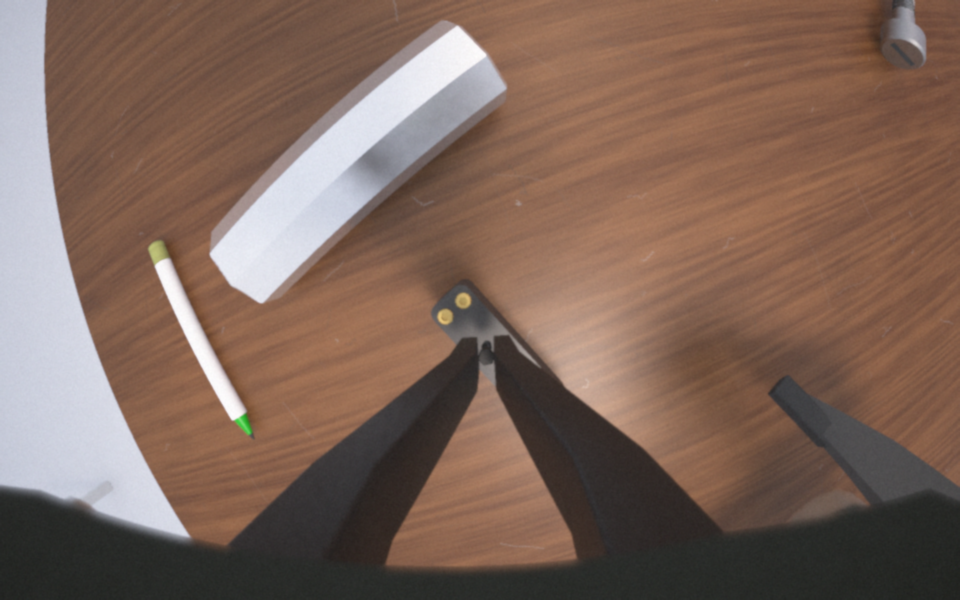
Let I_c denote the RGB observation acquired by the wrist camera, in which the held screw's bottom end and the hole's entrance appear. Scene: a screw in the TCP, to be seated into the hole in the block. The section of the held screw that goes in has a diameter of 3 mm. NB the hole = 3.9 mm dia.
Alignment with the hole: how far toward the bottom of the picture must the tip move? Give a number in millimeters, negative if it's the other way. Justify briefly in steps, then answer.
Tip at (487, 344), hole at (486, 347)
Gap along the axis ≈ 9.1 mm
Pushed straight in, it lands at (487, 338)
Its miss has a component of 8.9 px toward the top of the picture
Scale that way ≈ 2.72 px/mm
Offset = 8.9 / 2.72 = 3.3 mm
=> 3.3
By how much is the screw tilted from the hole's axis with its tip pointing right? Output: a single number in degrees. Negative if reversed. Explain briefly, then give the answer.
Tip at (487, 344)
10 mm back along its center line: (486, 352)
If it were straight, that would be at (486, 352)
The difference has a component of 0.0 px left
At about 3.19 px/mm, that's 0.0 / 3.19 = 0.0 mm
Its rear end leans asin(0.0 / 10) = 0° that way
=> 0
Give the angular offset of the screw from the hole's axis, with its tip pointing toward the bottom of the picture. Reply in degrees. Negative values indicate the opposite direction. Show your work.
Tip at (487, 344)
10 mm back along its center line: (486, 352)
If it were straight, that would be at (486, 352)
The difference has a component of 0.0 px toward the bottom of the picture
At about 3.07 px/mm, that's 0.0 / 3.07 = 0.0 mm
Its rear end leans asin(0.0 / 10) = 0° that way
=> 0
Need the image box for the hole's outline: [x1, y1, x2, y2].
[481, 341, 492, 352]
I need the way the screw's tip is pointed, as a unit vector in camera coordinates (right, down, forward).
[0.03, -0.14, 0.99]
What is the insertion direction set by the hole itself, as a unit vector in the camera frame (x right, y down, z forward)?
[0.03, -0.14, 0.99]
